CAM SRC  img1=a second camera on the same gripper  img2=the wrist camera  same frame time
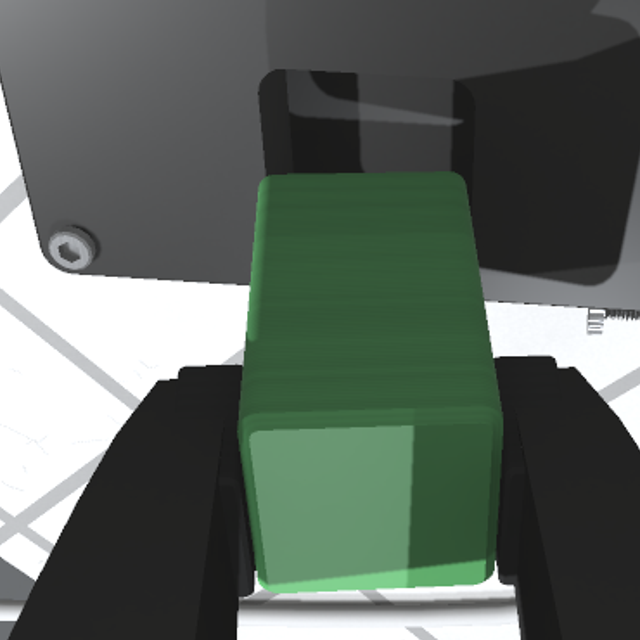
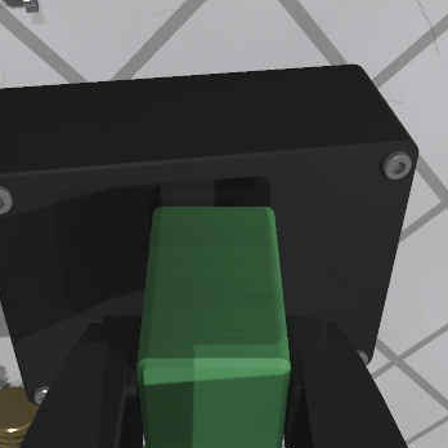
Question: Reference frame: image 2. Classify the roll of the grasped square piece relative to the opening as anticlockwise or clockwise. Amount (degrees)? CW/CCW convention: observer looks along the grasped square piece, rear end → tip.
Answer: 0°
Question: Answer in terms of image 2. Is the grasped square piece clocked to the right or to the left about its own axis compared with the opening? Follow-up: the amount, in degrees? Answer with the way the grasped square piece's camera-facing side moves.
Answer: 0°
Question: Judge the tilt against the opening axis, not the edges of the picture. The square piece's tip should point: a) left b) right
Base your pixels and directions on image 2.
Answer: a
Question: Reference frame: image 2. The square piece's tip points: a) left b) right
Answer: b
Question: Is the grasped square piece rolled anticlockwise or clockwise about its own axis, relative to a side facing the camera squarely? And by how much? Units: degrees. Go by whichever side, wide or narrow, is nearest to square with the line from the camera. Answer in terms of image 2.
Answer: 0°
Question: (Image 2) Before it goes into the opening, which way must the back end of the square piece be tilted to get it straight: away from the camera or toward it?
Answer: The back end must be tilted 3° away from the camera.
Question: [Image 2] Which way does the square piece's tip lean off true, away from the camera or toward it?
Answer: Away
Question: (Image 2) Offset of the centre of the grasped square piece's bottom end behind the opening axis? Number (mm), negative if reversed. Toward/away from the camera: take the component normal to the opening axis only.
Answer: -4.6
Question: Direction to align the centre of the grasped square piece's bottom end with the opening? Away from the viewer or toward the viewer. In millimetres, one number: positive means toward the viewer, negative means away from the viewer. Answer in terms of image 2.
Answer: -4.6
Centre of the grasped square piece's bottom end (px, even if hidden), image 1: (365, 256)
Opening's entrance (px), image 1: (368, 174)
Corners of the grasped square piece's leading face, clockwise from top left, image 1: (267, 178), (456, 175), (452, 326), (282, 331)
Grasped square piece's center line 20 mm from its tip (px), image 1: (368, 349)
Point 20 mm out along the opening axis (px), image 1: (346, 251)
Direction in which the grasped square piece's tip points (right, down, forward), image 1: [-0.08, -0.68, 0.73]
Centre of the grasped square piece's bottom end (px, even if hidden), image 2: (213, 253)
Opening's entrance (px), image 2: (210, 232)
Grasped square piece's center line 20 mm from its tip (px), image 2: (213, 312)
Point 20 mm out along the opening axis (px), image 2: (224, 285)
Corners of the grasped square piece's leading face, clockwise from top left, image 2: (158, 208), (268, 208), (263, 294), (163, 294)
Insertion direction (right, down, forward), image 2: [-0.16, -0.71, 0.69]
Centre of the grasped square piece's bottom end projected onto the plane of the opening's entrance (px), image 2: (204, 217)
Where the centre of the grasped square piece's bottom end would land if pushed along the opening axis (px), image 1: (379, 203)
